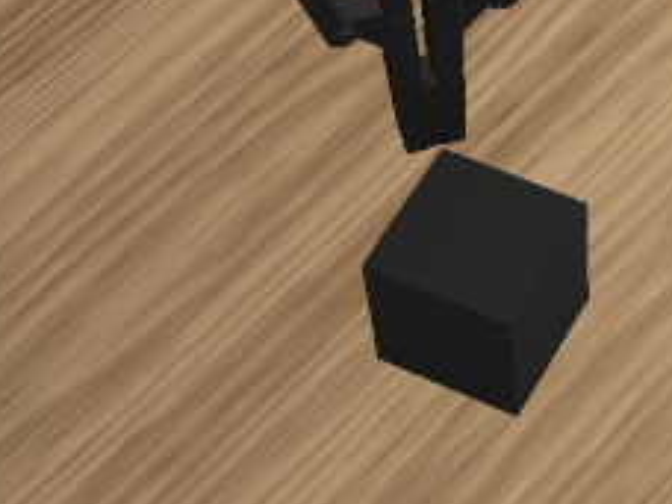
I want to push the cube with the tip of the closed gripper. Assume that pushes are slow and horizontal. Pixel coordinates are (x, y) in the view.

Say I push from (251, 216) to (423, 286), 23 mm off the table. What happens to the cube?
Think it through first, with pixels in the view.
In the view, it goes mostly right.
The center of mass is at (480, 282).
The push's line passes below the center of mass.
Pushing right, below the center of mass, turns it counterclockwise.
Answer: It slides, and turns counterclockwise by about 15° (seen from above).
